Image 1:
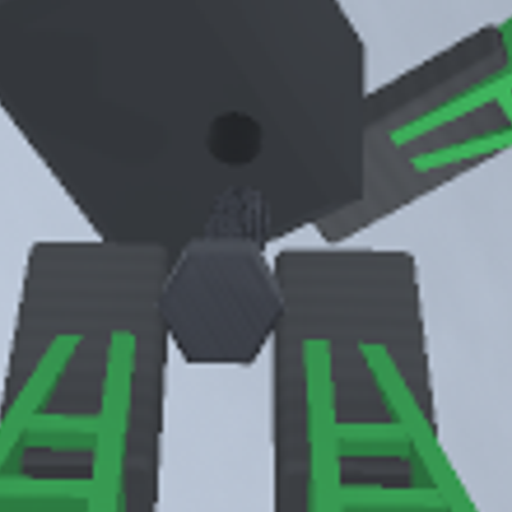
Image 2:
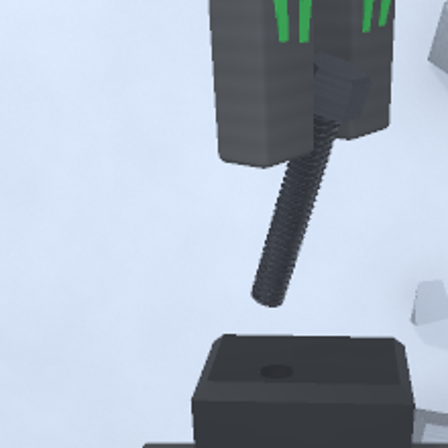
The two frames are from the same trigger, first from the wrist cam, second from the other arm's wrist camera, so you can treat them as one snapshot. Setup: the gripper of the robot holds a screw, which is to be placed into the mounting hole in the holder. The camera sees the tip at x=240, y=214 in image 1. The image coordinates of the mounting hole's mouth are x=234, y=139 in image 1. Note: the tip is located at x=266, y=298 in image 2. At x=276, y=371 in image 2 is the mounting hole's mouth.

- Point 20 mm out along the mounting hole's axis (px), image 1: x=218, y=263
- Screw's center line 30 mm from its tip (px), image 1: x=220, y=304
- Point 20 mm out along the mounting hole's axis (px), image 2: x=274, y=236
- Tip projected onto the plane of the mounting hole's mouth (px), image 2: x=268, y=373
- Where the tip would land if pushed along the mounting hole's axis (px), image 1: x=249, y=145

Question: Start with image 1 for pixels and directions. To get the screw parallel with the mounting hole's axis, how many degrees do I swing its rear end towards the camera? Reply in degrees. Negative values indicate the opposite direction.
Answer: -21

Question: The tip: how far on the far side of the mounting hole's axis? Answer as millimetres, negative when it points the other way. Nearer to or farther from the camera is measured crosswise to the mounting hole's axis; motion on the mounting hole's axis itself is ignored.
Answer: 0

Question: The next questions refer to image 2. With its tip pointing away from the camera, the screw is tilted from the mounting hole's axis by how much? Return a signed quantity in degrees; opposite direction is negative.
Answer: 13
